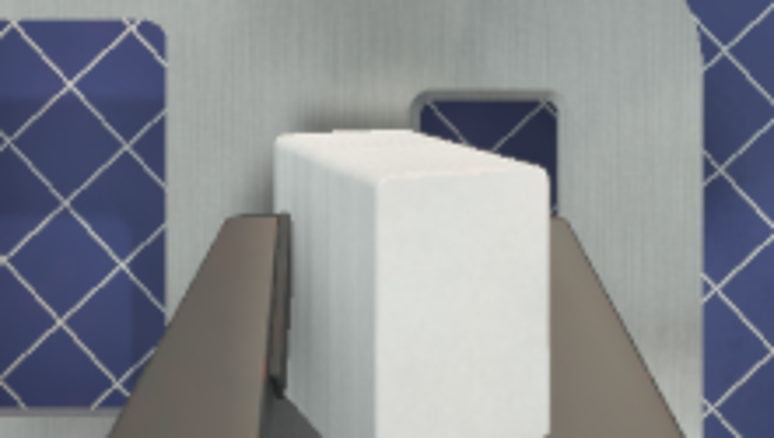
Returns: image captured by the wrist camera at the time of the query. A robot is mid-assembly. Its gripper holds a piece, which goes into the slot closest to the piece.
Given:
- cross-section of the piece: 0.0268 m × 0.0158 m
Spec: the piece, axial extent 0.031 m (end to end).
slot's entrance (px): [490, 219]
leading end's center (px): [344, 255]
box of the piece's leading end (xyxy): [273, 128, 411, 388]
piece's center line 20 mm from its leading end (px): [414, 300]
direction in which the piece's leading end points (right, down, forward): [-0.36, 0.02, 0.93]
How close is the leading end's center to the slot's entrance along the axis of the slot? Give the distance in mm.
Hard to tell from nearly end-on: about 4 to 19 mm. A look from the side would help.
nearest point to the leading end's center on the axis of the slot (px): [498, 237]
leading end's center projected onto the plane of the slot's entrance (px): [348, 235]
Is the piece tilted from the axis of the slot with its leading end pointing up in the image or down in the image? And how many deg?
0.7° down
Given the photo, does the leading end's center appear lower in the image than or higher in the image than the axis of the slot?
lower
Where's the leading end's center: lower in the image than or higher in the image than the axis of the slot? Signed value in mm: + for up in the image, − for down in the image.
-2.0
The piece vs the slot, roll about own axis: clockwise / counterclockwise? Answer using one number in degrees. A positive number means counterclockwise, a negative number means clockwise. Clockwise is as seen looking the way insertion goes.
-0.1
